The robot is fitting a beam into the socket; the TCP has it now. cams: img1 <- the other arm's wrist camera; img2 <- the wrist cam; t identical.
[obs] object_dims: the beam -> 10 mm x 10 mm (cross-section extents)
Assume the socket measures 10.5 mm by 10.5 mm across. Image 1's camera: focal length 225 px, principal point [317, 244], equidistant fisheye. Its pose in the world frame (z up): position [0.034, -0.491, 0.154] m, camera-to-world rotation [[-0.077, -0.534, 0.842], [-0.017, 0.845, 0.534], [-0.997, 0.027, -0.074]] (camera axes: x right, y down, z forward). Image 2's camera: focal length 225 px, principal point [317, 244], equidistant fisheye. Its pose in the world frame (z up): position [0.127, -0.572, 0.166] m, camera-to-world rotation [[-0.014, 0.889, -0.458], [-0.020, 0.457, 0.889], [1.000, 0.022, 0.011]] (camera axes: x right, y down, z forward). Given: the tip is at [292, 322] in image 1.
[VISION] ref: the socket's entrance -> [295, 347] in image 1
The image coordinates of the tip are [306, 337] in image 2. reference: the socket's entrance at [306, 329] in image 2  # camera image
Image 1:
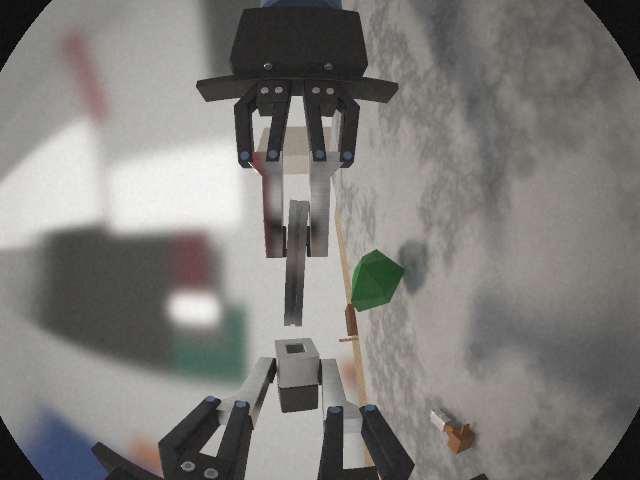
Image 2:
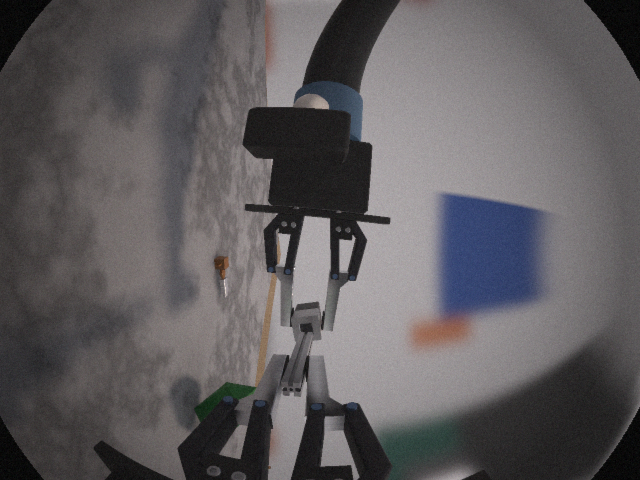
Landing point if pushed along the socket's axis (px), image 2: [307, 329]
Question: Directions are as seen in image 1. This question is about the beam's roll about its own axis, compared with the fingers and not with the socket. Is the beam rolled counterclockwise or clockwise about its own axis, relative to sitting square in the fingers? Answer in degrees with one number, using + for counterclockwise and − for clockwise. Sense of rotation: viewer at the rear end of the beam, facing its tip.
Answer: 2
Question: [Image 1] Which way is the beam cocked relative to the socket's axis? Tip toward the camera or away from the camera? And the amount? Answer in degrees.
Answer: 0°
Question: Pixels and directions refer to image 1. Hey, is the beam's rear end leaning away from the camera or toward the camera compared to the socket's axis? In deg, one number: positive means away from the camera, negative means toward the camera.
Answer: 0
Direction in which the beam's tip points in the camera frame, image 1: [-0.06, 1.00, 0.06]
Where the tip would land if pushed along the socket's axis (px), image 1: [293, 347]
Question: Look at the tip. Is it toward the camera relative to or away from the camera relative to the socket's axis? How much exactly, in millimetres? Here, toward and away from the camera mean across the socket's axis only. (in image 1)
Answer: 0 mm
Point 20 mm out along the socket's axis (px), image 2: [304, 338]
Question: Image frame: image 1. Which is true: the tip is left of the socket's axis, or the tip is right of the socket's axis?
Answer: Left
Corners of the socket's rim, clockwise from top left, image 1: [285, 344], [302, 343], [305, 351], [288, 352]
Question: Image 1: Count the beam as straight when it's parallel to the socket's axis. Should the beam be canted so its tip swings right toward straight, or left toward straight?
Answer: Right
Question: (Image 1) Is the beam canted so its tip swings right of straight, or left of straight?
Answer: Left
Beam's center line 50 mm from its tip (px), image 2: [296, 371]
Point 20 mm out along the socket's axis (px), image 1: [295, 318]
